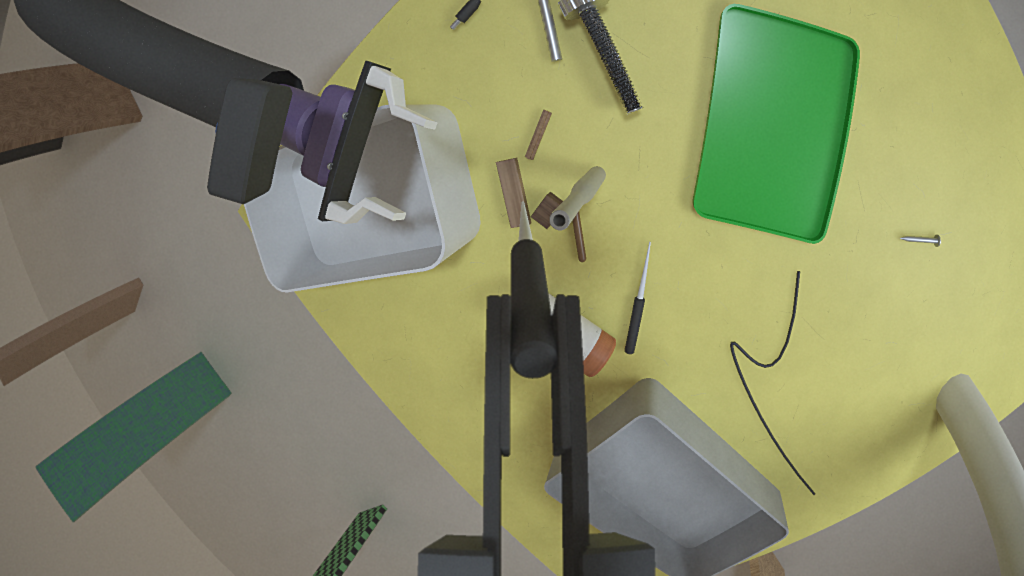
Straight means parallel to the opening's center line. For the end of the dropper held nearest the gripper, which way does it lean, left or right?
right

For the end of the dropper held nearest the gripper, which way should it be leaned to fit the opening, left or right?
left

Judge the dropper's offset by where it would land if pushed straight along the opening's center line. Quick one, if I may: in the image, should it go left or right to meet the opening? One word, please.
right

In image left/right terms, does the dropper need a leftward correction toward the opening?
No

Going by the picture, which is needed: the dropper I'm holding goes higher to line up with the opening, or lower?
lower

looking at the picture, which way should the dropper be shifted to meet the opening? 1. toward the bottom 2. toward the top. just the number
1

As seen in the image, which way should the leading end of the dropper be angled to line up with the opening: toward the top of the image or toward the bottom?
bottom

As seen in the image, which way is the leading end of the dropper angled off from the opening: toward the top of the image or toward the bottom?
top

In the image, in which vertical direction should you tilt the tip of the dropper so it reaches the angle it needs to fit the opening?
Down
